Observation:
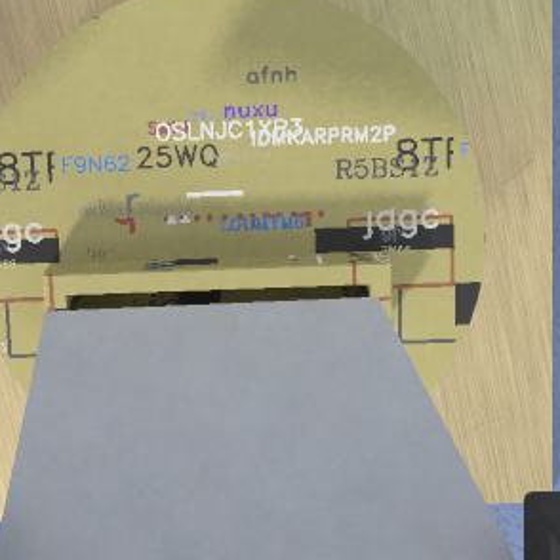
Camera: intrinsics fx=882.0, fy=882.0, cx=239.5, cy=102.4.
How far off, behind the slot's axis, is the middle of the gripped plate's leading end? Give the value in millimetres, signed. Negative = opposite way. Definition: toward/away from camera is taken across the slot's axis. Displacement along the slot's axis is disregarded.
-2.6
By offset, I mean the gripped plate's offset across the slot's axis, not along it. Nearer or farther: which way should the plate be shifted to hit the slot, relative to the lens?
Farther
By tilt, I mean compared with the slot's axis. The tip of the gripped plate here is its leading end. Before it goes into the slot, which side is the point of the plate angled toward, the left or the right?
It's angled toward the left.
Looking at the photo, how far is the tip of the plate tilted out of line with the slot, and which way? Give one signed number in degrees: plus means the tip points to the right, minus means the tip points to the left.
-6.5°
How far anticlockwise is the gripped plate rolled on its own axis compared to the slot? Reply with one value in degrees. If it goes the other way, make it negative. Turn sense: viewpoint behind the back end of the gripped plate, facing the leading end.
-2.0
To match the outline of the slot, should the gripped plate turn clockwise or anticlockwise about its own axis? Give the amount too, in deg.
anticlockwise, 2.0°
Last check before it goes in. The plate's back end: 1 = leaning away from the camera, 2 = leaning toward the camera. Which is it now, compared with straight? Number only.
1
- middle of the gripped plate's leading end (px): (214, 315)
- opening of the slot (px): (218, 302)
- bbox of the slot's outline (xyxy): [65, 284, 371, 321]
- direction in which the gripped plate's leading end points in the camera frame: [-0.11, -0.28, 0.96]
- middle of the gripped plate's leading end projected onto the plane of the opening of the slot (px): (216, 289)
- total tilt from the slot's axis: 11.9°
